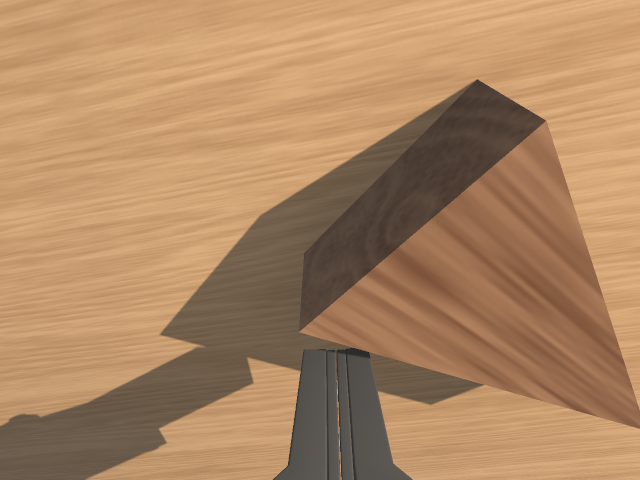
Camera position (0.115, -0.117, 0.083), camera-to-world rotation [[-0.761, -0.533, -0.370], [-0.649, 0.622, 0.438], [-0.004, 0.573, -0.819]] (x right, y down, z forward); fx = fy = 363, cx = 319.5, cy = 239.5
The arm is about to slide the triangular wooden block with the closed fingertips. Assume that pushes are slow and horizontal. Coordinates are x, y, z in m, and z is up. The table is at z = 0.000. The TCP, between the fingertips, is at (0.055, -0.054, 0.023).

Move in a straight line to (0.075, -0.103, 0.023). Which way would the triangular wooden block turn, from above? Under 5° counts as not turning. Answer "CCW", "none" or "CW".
CW

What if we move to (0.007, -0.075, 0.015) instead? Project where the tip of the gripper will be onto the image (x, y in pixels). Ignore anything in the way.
(495, 383)

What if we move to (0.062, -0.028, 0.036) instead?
(254, 453)
